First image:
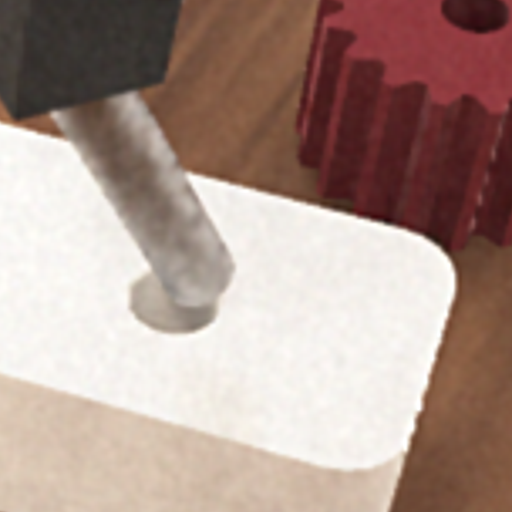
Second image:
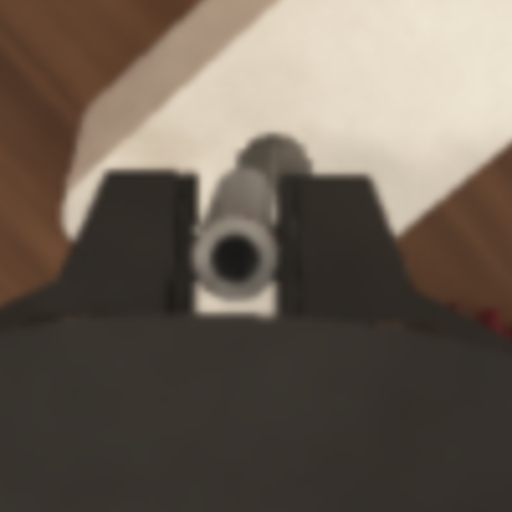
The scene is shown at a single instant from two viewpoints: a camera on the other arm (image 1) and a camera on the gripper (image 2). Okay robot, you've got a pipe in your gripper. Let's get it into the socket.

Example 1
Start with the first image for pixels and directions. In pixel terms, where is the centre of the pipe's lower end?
(199, 273)
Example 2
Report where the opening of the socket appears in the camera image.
(174, 298)
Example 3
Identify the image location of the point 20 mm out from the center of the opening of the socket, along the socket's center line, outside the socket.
(201, 112)
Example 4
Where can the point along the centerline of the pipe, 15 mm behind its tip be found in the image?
(136, 171)
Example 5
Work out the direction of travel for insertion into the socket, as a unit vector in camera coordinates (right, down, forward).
[-0.02, 0.63, 0.77]
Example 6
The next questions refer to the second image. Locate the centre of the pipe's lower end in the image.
(242, 197)
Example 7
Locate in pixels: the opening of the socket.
(272, 167)
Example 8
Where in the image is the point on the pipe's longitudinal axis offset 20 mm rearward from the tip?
(240, 217)
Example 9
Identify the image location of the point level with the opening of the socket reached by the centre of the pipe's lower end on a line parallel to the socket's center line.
(243, 167)
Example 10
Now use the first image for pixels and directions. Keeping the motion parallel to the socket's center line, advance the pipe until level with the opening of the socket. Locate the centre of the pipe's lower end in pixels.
(191, 323)
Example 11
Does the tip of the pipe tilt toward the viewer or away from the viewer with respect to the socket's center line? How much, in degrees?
16° away
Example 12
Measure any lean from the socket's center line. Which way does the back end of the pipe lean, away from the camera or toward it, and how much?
Toward the camera, 16 degrees.
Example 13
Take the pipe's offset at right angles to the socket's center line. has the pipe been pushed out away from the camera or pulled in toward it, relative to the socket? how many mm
pulled in toward the camera, 2.5 mm
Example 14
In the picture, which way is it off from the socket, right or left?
right
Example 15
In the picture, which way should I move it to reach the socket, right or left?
left
